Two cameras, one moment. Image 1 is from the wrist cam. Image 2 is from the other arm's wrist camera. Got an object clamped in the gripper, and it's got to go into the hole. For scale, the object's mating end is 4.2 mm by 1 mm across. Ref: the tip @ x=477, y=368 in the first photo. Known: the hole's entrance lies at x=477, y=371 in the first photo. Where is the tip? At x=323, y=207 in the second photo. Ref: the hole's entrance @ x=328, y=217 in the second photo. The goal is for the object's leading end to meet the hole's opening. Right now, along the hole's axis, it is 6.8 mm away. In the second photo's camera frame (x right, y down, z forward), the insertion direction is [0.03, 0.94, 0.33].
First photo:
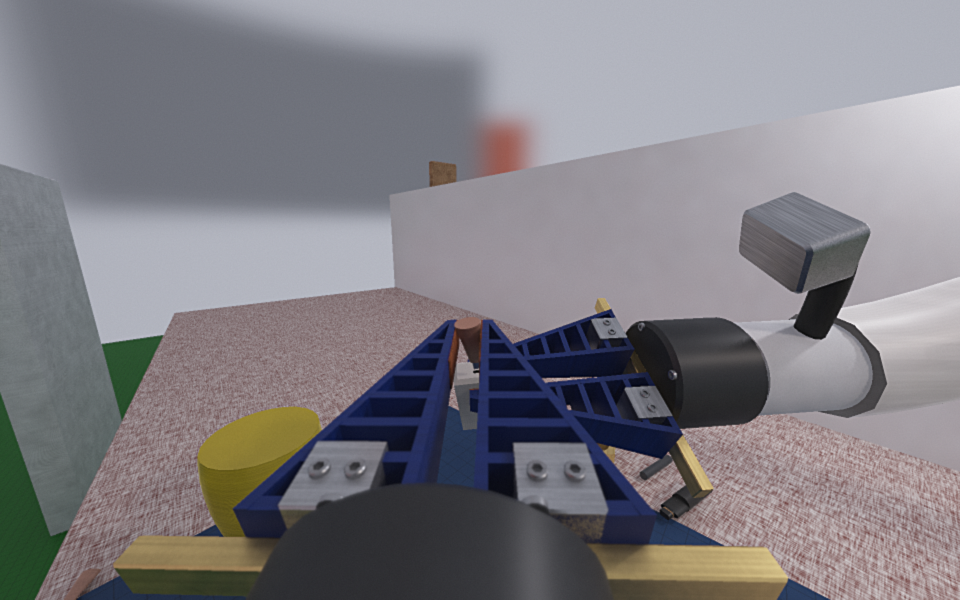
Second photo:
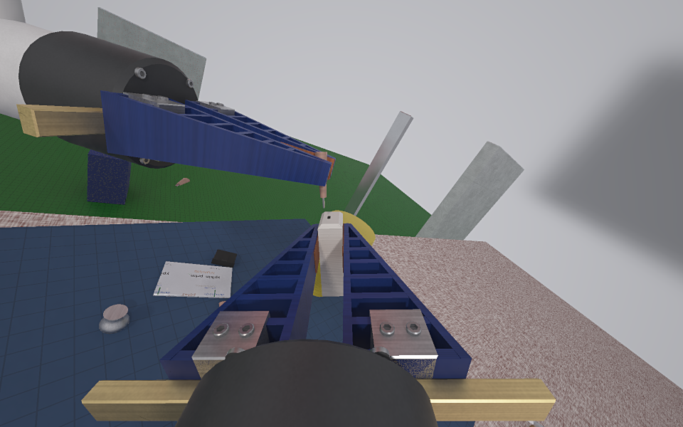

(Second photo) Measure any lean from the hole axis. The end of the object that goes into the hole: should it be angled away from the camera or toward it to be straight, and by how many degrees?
Away from the camera, 3.5°
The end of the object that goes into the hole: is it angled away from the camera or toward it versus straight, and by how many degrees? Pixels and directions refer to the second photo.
Toward the camera, 3.5°
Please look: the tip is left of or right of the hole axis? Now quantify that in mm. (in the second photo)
Left, 2.9 mm
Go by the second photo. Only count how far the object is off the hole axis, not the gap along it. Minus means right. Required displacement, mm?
-2.9 mm
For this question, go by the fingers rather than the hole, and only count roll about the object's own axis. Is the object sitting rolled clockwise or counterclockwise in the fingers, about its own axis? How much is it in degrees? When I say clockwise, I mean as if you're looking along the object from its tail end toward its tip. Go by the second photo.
Can't tell exactly from this view: somewhere between 13.0° clockwise and 22.0° counterclockwise. I'd look again from closer, or from another side.
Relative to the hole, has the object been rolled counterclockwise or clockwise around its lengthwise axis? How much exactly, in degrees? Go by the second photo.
Can't tell exactly from this view: somewhere between 5.0° clockwise and 31.0° counterclockwise. I'd look again from closer, or from another side.
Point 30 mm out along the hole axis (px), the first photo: x=472, y=333
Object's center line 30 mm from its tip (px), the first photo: x=468, y=328
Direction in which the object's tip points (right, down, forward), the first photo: [0.13, 0.74, 0.66]
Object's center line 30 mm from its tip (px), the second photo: x=321, y=158
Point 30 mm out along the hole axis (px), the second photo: x=326, y=170
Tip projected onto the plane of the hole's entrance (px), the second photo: x=324, y=217
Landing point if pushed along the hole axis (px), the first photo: x=478, y=375
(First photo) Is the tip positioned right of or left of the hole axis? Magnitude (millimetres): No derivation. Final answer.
Right, 0.1 mm
